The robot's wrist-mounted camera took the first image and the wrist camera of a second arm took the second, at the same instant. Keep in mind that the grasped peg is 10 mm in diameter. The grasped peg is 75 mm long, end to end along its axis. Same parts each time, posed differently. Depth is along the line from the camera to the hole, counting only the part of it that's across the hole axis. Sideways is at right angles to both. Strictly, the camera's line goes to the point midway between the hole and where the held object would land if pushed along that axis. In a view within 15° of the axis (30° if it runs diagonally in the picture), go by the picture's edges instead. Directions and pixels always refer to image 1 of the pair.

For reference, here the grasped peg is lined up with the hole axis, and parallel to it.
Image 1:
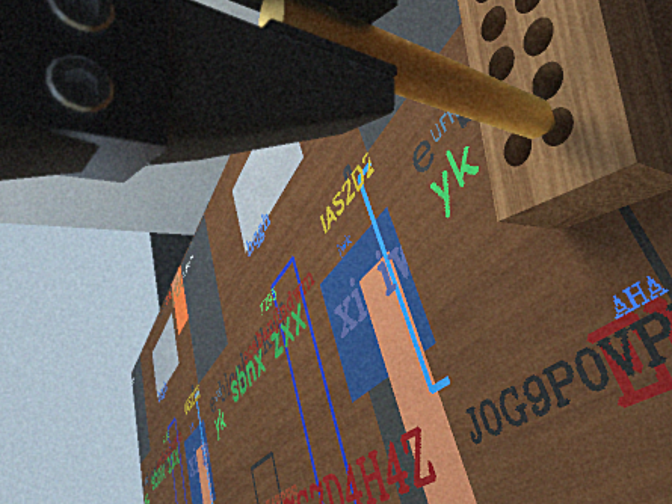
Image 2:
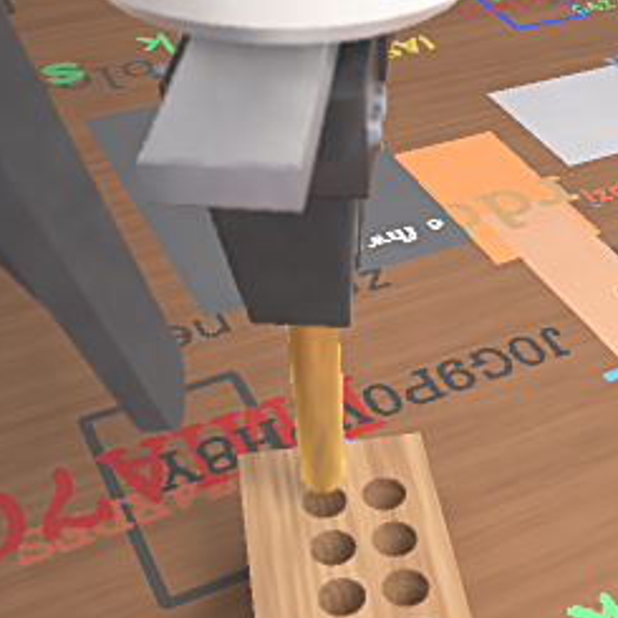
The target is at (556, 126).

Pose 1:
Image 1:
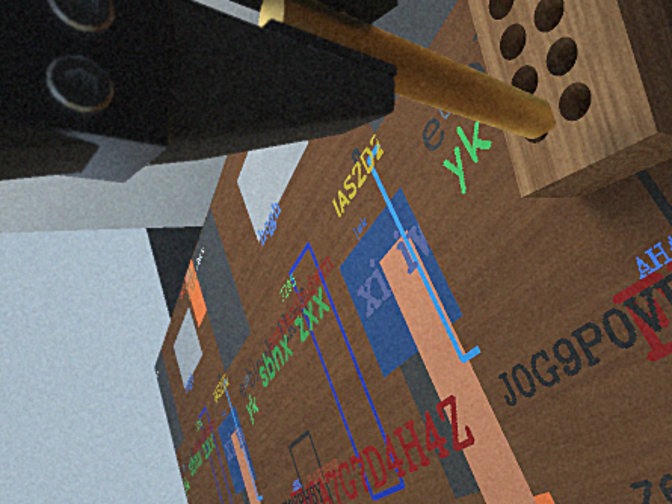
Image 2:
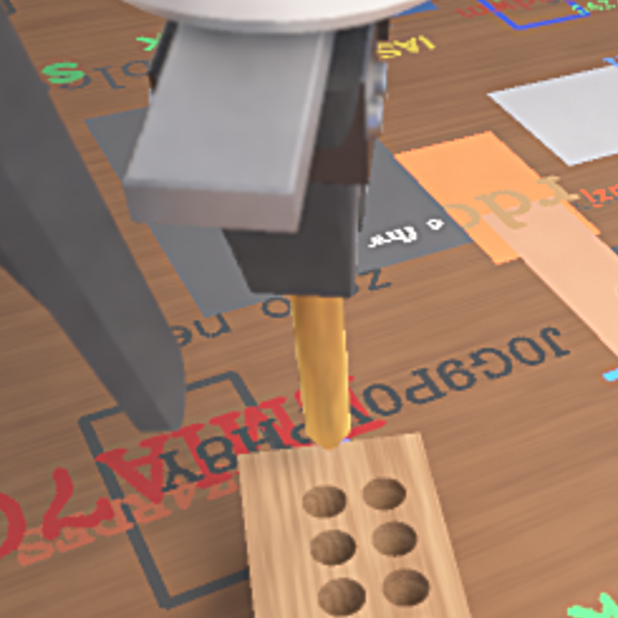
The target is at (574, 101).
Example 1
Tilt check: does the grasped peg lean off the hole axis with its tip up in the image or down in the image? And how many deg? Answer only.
6° down
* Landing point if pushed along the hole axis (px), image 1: (573, 128)
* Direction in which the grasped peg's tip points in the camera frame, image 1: [0.75, 0.00, 0.67]

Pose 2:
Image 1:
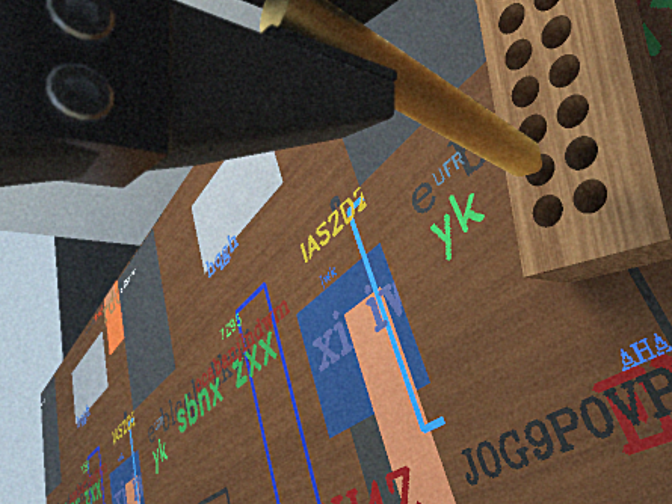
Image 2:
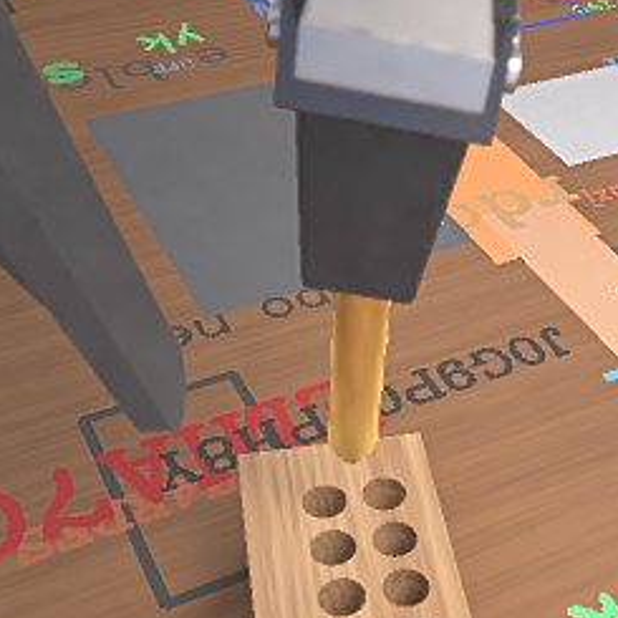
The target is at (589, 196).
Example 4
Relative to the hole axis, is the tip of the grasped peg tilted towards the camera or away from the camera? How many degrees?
7° towards
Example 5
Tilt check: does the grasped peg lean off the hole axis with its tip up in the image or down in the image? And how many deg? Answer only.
3° down
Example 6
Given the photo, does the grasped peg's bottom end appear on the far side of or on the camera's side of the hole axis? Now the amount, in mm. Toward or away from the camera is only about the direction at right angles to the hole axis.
8.5 mm to the far side
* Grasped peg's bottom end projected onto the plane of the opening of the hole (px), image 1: (567, 182)
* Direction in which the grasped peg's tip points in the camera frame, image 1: [0.69, 0.16, 0.70]

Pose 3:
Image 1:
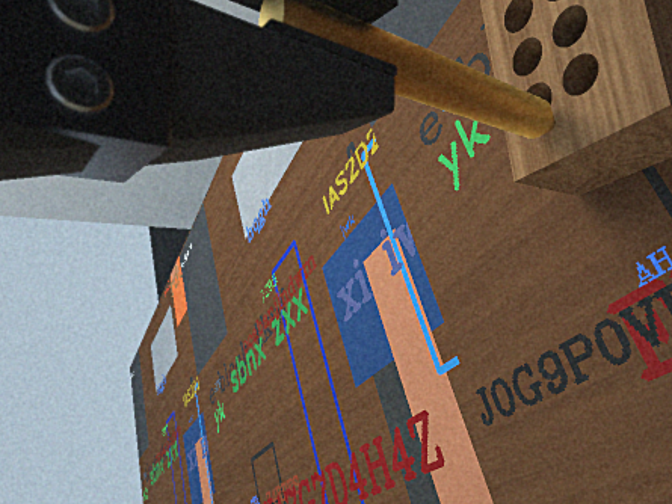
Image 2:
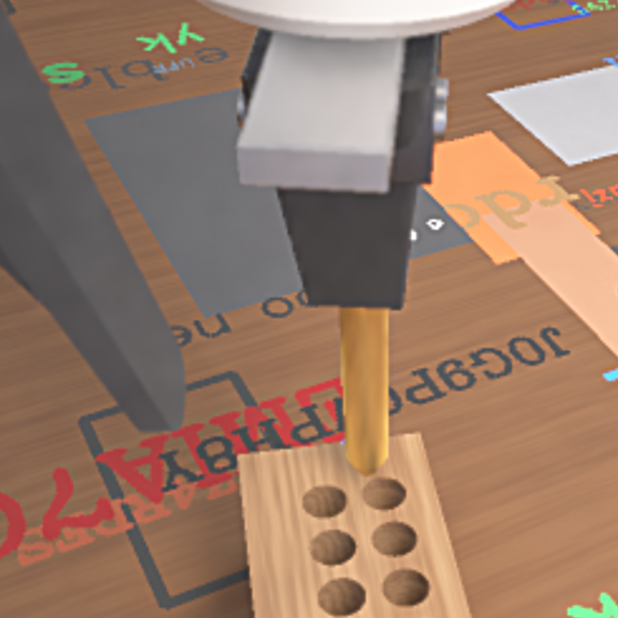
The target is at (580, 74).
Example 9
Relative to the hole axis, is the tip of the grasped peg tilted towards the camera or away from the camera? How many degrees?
0°
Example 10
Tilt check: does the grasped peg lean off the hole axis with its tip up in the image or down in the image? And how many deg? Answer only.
0°
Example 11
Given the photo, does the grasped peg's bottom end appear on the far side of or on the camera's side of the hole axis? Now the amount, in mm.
1.8 mm to the far side
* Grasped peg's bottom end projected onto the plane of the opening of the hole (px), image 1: (549, 124)
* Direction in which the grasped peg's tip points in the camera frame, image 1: [0.75, 0.00, 0.67]

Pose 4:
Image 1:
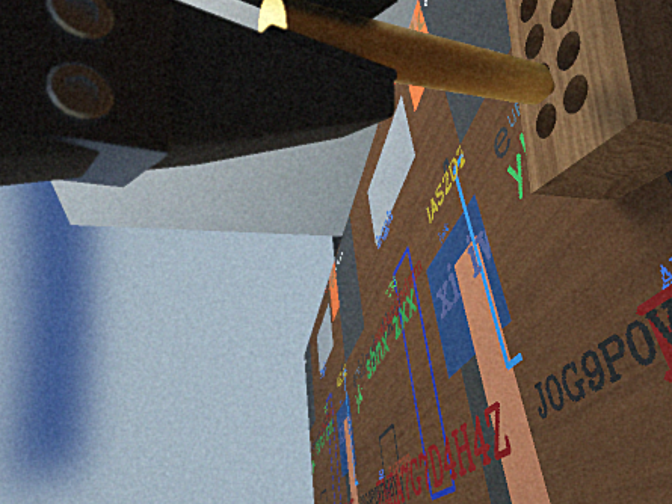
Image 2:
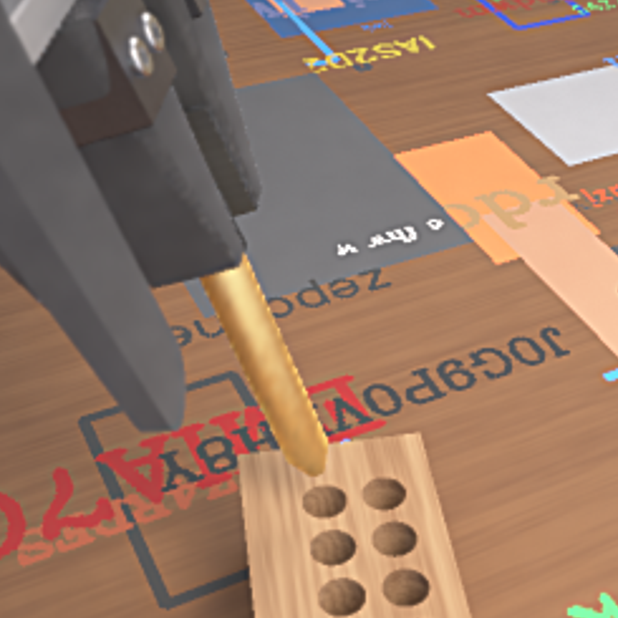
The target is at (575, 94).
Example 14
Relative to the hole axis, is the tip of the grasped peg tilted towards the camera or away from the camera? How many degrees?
21° away
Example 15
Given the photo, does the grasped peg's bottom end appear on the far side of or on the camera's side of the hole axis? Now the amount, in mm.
1.3 mm to the camera's side
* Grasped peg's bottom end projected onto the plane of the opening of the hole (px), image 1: (578, 93)
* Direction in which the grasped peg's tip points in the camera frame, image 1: [0.74, -0.14, 0.66]
